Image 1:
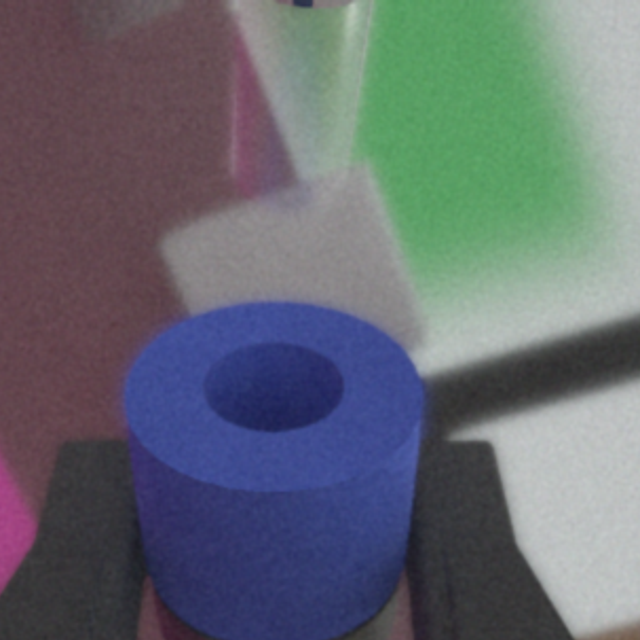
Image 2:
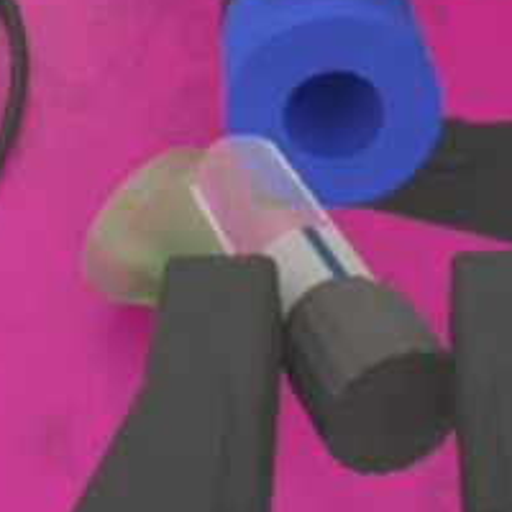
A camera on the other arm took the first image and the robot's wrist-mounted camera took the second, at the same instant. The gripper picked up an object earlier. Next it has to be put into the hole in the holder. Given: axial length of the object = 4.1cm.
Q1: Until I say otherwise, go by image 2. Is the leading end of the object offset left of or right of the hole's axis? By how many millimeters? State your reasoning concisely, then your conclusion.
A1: Tip at (236, 173), hole at (334, 116)
Gap along the axis ≈ 13.1 mm
Pushed straight in, it lands at (232, 111)
Its miss has a component of 100.5 px left
Scale that way ≈ 8.94 px/mm
Offset = 100.5 / 8.94 = 11.2 mm
So: left, 11.2 mm
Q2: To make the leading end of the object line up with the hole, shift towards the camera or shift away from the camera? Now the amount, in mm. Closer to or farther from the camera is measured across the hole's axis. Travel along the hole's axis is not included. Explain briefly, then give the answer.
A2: Image 2: tip at (236, 173), hole at (334, 116)
Image 1: tip at (288, 176), hole at (273, 384)
Let g be the gap along the axis, d the offset away from image 2's camera, and s the offset to the right in image 2
s ≈ -11.2 mm
In image 2 it looks 3.8 mm out along the axis: 0.5 g + 0.86 d + 0.07 s = 3.8
In image 1 it looks 17.4 mm out along the axis: 0.78 g - 0.06 d - 0.63 s = 17.4
Solving: g = 13.1 mm, d = -2.3 mm
So: away, 2.3 mm
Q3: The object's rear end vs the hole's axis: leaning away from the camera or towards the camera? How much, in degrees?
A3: towards, 2°
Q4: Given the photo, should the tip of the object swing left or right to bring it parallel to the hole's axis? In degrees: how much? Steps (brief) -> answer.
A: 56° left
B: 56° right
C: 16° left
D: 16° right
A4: Tip at (236, 173)
30 mm back along its center line: (343, 334)
If it were straight, that would be at (249, 366)
The difference has a component of 97.3 px right
At about 11.96 px/mm, that's 97.3 / 11.96 = 8.1 mm
Its rear end leans asin(8.1 / 30) = 16° that way, so its tip points left
So: D
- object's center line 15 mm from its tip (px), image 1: (302, 29)
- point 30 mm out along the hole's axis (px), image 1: (272, 31)
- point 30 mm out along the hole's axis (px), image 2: (366, 275)
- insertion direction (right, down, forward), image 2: [-0.14, -0.64, 0.76]
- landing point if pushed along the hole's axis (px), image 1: (287, 305)
